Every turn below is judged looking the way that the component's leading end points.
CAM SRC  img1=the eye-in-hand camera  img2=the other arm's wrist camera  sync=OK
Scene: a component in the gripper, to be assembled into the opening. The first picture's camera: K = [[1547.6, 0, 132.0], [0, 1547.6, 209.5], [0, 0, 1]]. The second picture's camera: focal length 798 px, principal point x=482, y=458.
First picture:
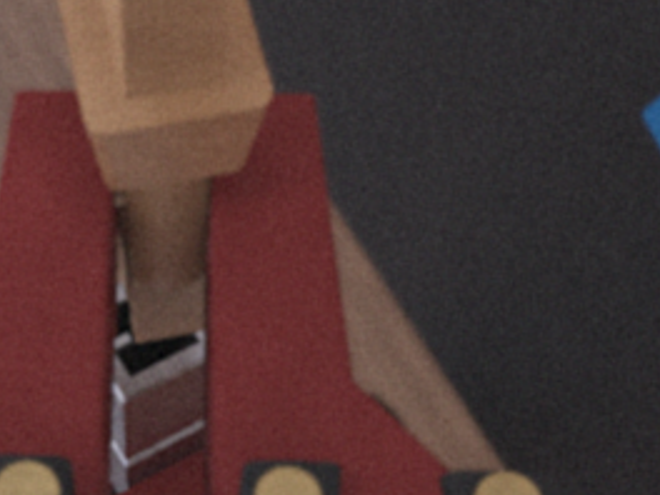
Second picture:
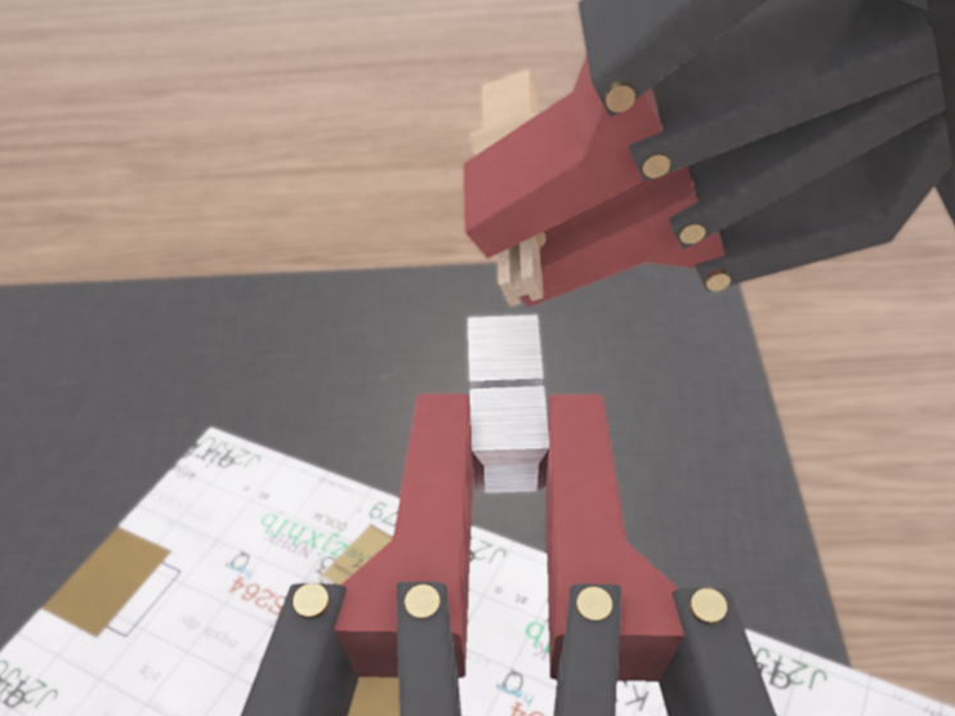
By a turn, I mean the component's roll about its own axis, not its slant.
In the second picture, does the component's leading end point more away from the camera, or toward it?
Toward

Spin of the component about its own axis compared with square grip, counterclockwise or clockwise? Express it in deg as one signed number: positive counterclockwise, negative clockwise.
12
